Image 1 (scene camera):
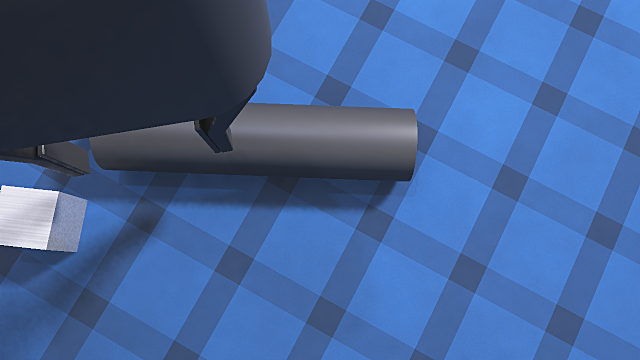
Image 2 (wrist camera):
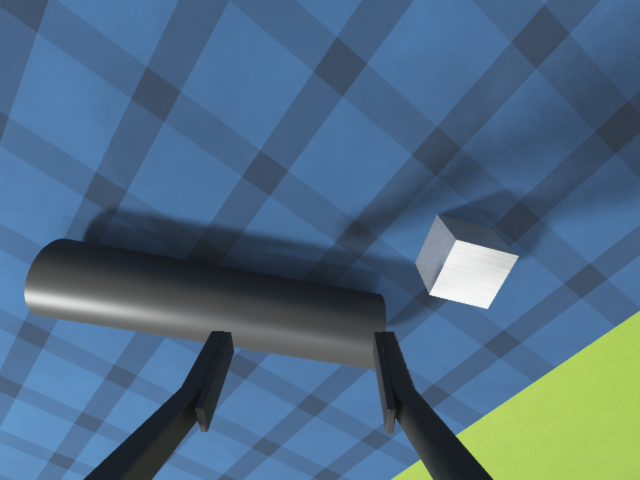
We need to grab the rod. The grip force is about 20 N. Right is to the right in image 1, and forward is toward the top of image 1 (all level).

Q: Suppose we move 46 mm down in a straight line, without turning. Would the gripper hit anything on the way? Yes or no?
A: Yes
